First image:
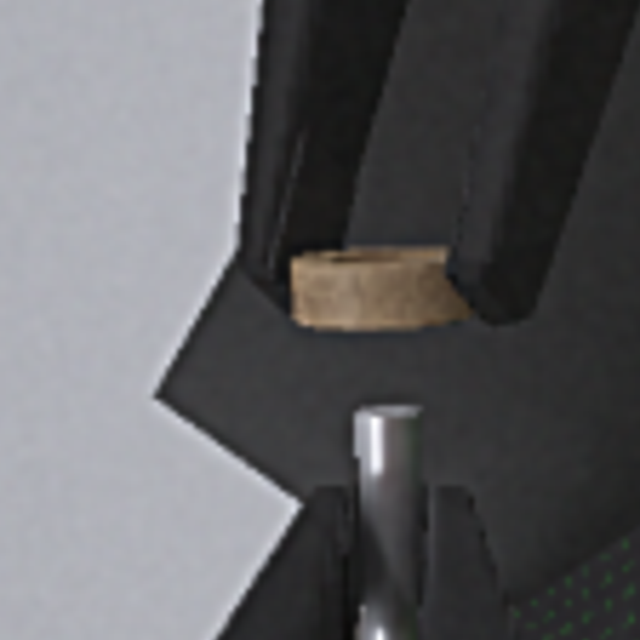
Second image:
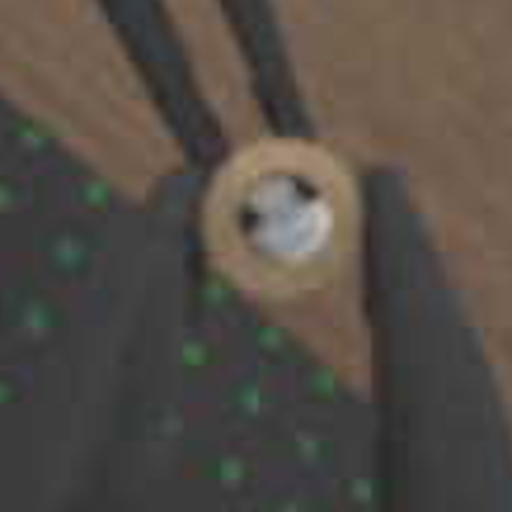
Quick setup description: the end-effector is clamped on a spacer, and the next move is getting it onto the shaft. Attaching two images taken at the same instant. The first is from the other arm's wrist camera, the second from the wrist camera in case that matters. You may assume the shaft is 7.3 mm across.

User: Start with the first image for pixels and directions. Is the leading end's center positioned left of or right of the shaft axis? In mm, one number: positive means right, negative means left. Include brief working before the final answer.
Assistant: Leading end at (387, 316), shaft at (389, 411)
Gap along the axis ≈ 10.5 mm
Pushed straight on, it lands at (388, 402)
Its miss has a component of 0.3 px left
Scale that way ≈ 8.42 px/mm
Offset = 0.3 / 8.42 = 0.0 mm
So: 0.0
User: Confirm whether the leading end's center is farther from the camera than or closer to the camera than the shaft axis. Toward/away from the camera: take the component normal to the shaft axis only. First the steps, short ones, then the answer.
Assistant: Leading end at (387, 316), shaft at (389, 411)
Gap along the axis ≈ 10.5 mm
Pushed straight on, it lands at (388, 402)
Its miss has a component of 8.9 px farther from the camera
Scale that way ≈ 1.33 px/mm
Offset = 8.9 / 1.33 = 6.7 mm
So: farther
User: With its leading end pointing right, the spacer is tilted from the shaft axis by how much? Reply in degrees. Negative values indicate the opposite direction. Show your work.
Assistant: Leading end at (387, 316)
10 mm back along its center line: (383, 233)
If it were straight, that would be at (385, 232)
The difference has a component of 2.1 px left
At about 8.4 px/mm, that's 2.1 / 8.4 = 0.2 mm
Its rear end leans asin(0.2 / 10) = 1° that way, so its leading end points right
So: 1
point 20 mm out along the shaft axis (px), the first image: (386, 240)
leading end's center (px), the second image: (284, 223)
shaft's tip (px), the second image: (268, 189)
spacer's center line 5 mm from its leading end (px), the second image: (282, 219)
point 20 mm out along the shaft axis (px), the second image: (258, 175)
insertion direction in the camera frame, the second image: [0.01, 0.19, 0.98]
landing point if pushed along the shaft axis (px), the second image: (288, 228)
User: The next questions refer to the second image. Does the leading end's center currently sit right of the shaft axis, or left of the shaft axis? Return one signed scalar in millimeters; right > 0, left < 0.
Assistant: 3.1
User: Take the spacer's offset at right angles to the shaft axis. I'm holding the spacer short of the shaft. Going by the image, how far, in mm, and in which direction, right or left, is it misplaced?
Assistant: 3.1 mm, right
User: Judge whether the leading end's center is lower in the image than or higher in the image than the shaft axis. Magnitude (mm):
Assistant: lower, 6.0 mm
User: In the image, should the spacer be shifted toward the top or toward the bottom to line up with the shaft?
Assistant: Toward the top
